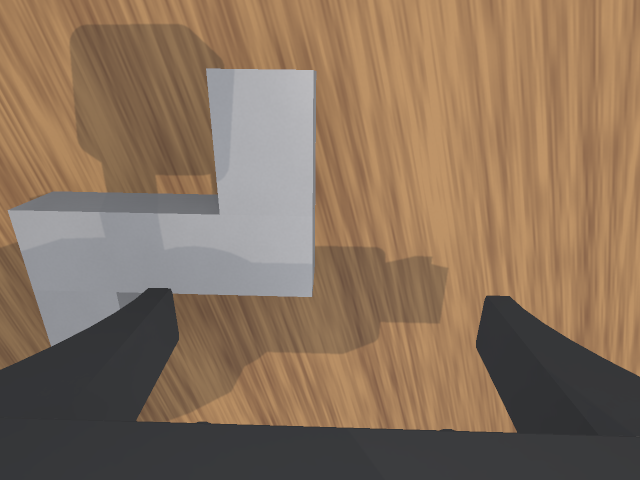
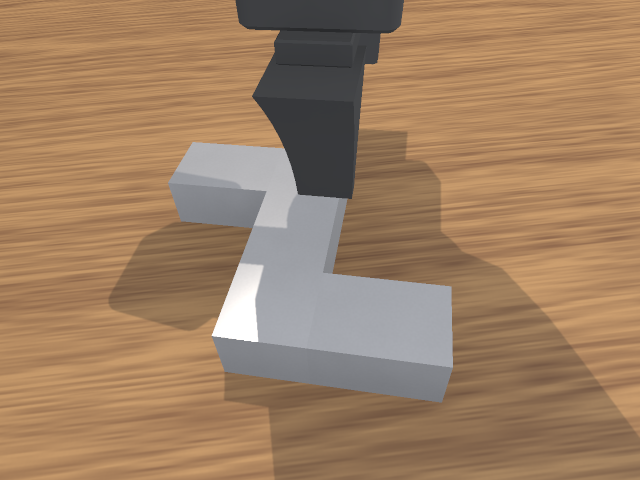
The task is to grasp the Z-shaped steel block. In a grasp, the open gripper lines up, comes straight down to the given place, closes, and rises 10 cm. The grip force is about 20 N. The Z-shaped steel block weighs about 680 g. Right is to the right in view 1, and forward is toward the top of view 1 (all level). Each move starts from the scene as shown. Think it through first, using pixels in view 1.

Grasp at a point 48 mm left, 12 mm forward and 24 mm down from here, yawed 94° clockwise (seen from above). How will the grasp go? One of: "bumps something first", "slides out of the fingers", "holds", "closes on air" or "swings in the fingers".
Open fingertips: (186, 347) and (167, 105)
Their height above the table: 10 mm
Way in: clear.
The fingers overlap it by 10 mm from their tips.
Width at the pads: 27 mm
Once gripped, the pads press on it head-on.
Weight: about 680 g
Center of mass: (177, 242), 0 mm horizontally from the middle of where it's gripped
The pads can hold that.
Answer: holds

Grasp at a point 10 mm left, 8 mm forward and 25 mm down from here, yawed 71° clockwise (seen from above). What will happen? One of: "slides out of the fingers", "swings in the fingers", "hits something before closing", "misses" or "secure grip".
Open fingertips: (247, 125) and (335, 350)
Their height above the table: 9 mm
Way in: a finger hits the Z-shaped steel block at (255, 103).
Answer: hits something before closing

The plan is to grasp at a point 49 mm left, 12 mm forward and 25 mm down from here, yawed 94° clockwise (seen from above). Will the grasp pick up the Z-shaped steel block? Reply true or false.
Open fingertips: (185, 344) and (166, 103)
Their height above the table: 9 mm
Way in: clear.
The fingers overlap it by 11 mm from their tips.
Width at the pads: 27 mm
Once gripped, the pads press on it head-on.
Weight: about 680 g
Center of mass: (177, 242), 1 mm horizontally from the middle of where it's gripped
The pads can hold that.
Answer: true
